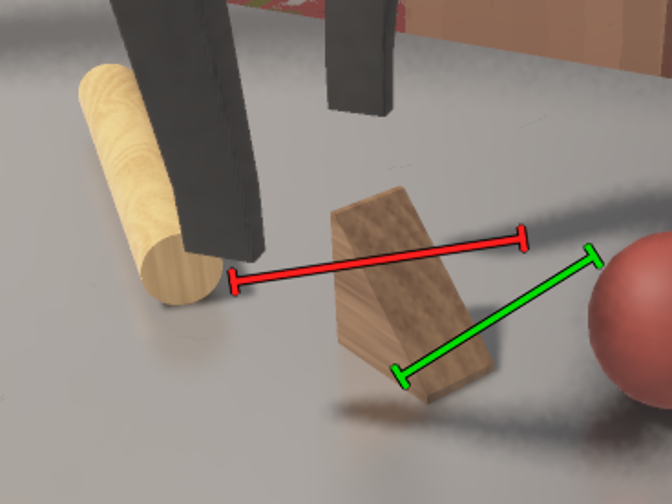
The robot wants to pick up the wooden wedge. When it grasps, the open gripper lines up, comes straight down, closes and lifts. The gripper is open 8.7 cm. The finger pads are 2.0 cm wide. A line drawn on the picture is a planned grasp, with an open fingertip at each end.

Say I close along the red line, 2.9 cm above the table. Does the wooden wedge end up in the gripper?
Yes
